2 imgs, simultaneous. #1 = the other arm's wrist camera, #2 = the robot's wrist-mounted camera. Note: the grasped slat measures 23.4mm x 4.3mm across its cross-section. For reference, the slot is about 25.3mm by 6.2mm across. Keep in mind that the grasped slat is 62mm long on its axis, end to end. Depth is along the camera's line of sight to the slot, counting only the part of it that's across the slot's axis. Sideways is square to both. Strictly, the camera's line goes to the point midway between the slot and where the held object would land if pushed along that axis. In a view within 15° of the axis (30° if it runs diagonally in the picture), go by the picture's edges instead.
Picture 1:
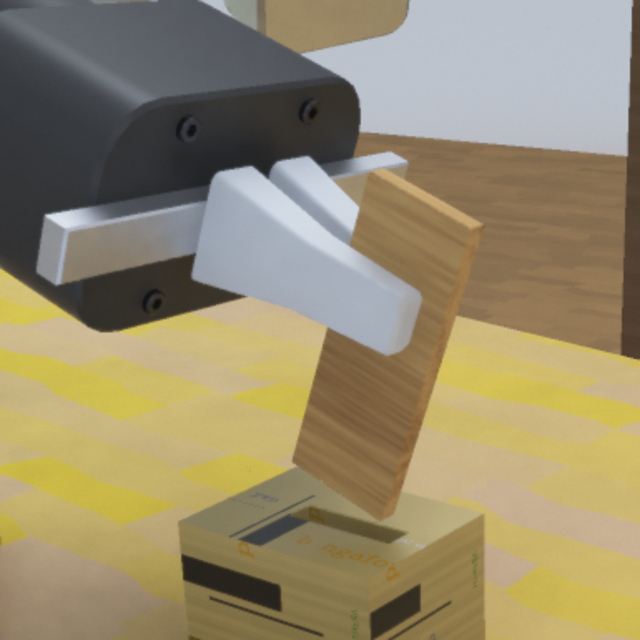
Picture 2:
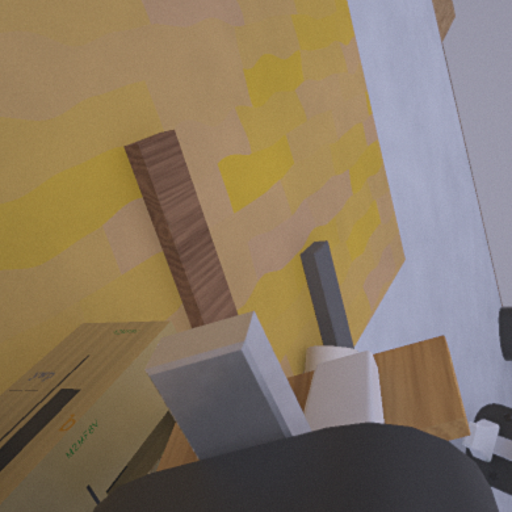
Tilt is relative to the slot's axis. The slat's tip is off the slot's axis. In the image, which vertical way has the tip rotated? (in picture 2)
Down

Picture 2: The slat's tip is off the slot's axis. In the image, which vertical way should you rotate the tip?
Up

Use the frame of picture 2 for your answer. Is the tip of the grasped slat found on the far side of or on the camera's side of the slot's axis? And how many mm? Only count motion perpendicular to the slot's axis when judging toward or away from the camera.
2.1 mm to the camera's side

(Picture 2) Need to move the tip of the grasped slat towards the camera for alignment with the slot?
no

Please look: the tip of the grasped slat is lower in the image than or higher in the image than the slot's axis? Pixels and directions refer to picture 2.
lower

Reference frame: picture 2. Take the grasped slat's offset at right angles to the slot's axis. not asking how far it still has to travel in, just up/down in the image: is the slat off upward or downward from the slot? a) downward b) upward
a

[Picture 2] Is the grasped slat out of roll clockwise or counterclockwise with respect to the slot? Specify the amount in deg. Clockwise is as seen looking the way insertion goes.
0°

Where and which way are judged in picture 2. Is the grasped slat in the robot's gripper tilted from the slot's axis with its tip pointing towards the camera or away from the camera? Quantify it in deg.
9° towards
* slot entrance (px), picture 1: (347, 523)
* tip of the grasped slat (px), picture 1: (341, 488)
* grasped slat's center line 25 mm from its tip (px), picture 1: (373, 379)
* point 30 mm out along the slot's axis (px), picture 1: (341, 378)
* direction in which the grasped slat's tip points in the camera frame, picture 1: [-0.27, 0.79, 0.55]
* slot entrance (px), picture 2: (153, 449)
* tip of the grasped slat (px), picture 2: (169, 455)
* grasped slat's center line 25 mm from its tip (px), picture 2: (280, 426)
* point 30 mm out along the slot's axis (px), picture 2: (270, 459)
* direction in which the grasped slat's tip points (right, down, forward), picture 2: [-0.95, 0.30, 0.12]
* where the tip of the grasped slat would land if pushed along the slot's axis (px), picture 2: (145, 453)
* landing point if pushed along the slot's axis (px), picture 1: (343, 519)
